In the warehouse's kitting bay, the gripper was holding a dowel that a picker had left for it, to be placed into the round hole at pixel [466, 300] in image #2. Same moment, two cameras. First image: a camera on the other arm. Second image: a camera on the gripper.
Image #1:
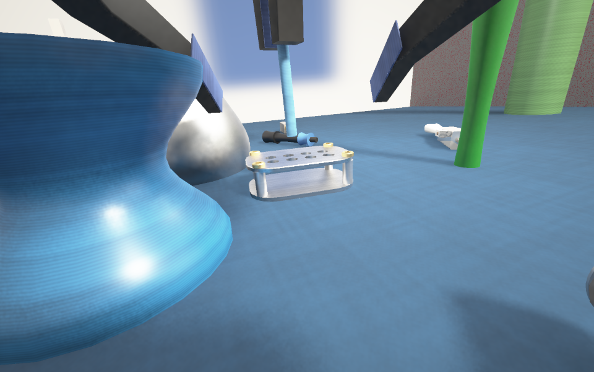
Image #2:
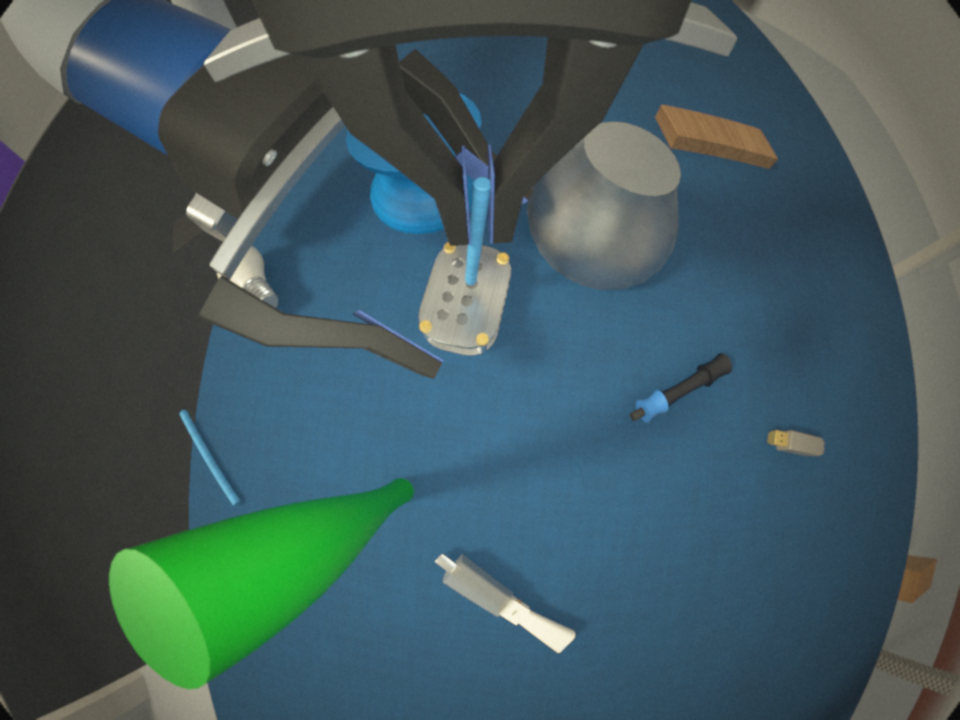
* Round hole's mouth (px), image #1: (305, 153)
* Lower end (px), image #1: (292, 136)
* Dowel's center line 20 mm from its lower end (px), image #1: (287, 95)
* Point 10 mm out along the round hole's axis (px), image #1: (304, 134)
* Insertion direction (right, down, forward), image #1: [0.07, 0.94, 0.34]
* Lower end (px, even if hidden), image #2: (470, 280)
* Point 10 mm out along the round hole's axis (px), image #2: (466, 292)
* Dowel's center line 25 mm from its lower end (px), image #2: (474, 253)
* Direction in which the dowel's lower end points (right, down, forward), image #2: [-0.07, 0.22, 0.97]
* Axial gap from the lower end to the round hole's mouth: 9.4 mm
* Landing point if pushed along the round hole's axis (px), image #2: (471, 288)
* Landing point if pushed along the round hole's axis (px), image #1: (293, 154)

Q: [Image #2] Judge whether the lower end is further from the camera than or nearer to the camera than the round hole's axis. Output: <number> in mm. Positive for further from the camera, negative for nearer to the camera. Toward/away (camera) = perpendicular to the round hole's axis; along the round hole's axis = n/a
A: 6.1

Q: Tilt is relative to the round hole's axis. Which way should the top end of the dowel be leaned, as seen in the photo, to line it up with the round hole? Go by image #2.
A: Left

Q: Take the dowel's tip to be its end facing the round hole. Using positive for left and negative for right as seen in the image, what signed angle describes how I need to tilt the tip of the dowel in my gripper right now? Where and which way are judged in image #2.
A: -4°

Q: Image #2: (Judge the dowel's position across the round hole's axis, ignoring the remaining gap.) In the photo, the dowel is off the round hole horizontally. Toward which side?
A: The right side

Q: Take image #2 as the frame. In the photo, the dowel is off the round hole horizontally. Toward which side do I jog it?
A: The left side

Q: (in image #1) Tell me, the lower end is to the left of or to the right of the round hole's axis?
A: Left

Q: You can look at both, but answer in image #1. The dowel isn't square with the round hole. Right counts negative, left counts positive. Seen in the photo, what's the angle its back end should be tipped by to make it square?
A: -2°
